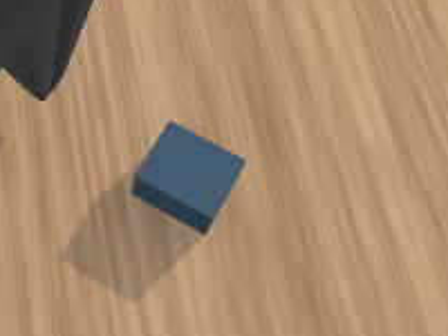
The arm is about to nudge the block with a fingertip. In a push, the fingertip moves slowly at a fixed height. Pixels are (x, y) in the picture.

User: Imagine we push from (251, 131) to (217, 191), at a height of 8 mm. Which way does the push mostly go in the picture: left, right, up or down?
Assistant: down

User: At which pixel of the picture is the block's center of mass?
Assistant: (187, 177)

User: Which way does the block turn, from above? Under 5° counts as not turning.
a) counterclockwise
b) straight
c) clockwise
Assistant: c
